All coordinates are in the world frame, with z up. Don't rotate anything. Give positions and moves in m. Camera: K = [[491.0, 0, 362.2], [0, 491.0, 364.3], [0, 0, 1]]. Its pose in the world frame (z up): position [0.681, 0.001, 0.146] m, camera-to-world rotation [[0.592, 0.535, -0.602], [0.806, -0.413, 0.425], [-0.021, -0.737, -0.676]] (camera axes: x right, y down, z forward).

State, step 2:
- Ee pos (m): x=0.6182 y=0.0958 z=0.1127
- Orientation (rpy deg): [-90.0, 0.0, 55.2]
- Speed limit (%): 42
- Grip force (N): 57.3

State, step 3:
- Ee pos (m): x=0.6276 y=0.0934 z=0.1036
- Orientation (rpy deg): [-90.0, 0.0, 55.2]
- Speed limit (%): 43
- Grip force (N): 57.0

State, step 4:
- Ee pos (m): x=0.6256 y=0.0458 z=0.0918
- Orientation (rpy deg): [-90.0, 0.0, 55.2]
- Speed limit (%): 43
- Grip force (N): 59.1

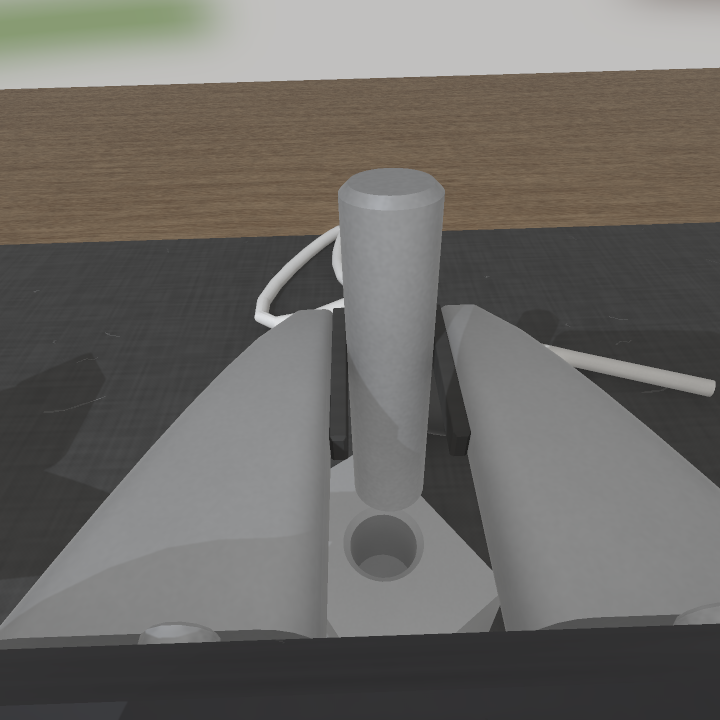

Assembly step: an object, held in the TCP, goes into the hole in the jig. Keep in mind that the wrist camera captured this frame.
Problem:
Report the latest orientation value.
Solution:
[-90.0, 0.0, 55.2]

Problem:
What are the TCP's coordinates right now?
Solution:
x=0.6256 y=0.0458 z=0.0918

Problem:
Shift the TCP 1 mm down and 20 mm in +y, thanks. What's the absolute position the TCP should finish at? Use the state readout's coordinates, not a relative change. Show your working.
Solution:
Now at x=0.6256 y=0.0458 z=0.0918
Move by x=0.0000 y=0.0200 z=-0.0010
x: 0.6256 + 0.0000 = 0.6256
y: 0.0458 + 0.0200 = 0.0658
z: 0.0918 - 0.0010 = 0.0908
Final answer: x=0.6256 y=0.0658 z=0.0908

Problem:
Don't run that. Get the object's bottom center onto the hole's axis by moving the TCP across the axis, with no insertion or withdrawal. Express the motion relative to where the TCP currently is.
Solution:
x=-0.0005 y=-0.0008 z=0.0000
